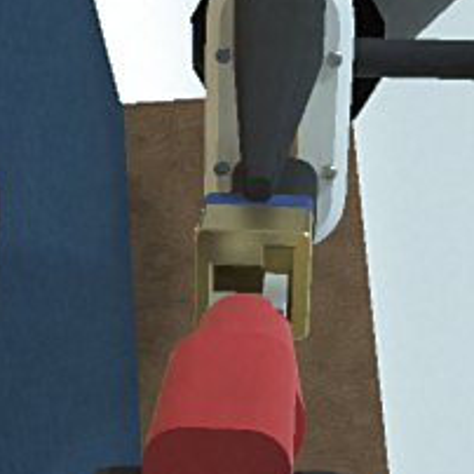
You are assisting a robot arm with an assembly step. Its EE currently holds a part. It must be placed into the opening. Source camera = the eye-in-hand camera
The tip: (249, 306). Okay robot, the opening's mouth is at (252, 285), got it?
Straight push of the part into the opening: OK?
Yes. It's lined up and straight, so slide it straight in.

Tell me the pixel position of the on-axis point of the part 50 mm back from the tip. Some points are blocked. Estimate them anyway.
(229, 438)

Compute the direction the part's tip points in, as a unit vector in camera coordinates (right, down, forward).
[0.03, -0.37, 0.93]

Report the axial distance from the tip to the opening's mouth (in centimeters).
1.04 cm

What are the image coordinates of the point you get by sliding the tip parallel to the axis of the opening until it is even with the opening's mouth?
(252, 285)
